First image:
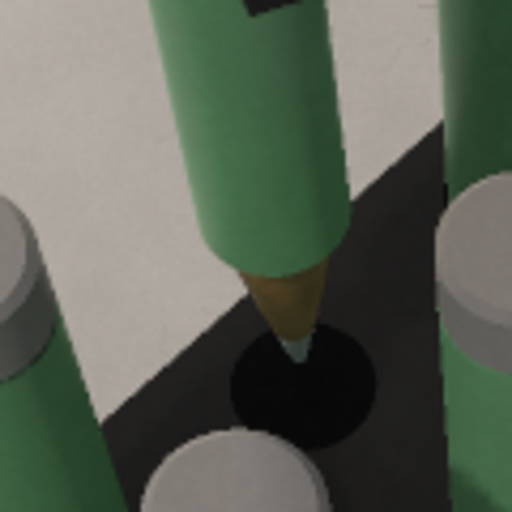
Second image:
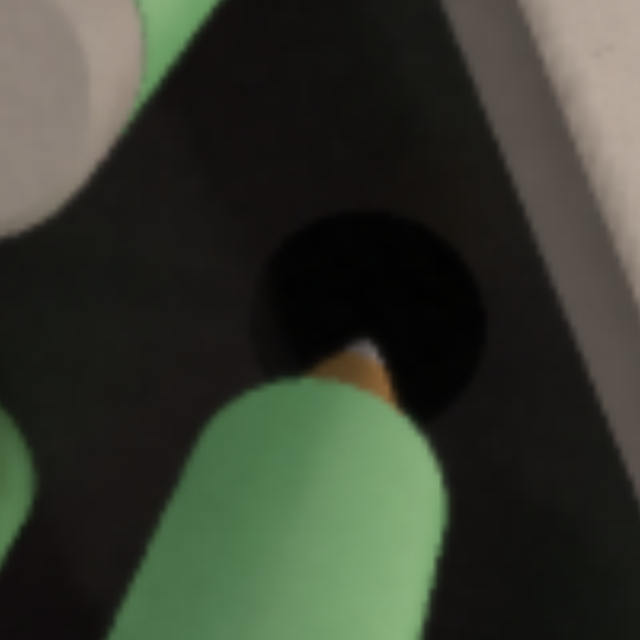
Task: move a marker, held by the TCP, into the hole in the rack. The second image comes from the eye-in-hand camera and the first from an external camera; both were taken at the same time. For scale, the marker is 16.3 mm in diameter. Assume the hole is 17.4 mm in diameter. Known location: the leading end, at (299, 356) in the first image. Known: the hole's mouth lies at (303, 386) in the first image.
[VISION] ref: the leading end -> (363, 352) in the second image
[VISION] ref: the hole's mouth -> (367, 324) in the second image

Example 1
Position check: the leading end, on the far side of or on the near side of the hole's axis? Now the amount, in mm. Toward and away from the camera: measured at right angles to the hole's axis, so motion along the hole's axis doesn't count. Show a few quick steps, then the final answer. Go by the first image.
The first image: leading end at (299, 356), hole at (303, 386)
The second image: leading end at (363, 352), hole at (367, 324)
Let g be the gap along the axis, d the offset away from the first image's camera, and s the offset to the right in the first image
s ≈ 0.1 mm
In the first image it looks 3.4 mm out along the axis: 0.49 g + 0.87 d = 3.4
In the second image it looks 0.4 mm across the axis (right is positive): 1.0 d + 0.06 s = 0.4
Solving: g = 6.2 mm, d = 0.4 mm
Final answer: Far side, 0.4 mm

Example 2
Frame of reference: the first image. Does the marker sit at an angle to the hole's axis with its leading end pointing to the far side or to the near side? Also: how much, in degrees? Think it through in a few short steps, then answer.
Leading end at (299, 356)
50 mm back along its center line: (255, 102)
If it were straight, that would be at (255, 103)
The difference has a component of 0.4 px to the far side
At about 8.63 px/mm, that's 0.4 / 8.63 = 0.0 mm
Its back end leans asin(0.0 / 50) = 0° that way
Final answer: 0°

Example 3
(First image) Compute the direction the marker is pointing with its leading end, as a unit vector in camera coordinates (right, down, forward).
[-0.03, 0.35, 0.94]

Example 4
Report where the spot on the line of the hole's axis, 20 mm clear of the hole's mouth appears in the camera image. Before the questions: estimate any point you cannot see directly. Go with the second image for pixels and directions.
(337, 411)

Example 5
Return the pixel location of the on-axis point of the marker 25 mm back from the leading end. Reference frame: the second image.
(324, 470)

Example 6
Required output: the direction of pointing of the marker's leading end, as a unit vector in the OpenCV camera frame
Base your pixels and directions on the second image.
[0.16, -0.29, 0.94]

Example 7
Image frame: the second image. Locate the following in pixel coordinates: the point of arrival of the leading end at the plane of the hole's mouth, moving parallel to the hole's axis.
(372, 326)

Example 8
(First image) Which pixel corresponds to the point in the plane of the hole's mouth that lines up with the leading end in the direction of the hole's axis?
(303, 382)

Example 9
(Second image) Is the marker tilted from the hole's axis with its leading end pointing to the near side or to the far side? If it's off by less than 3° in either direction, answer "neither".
neither

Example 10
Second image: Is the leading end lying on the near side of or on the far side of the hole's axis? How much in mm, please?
0.0 mm
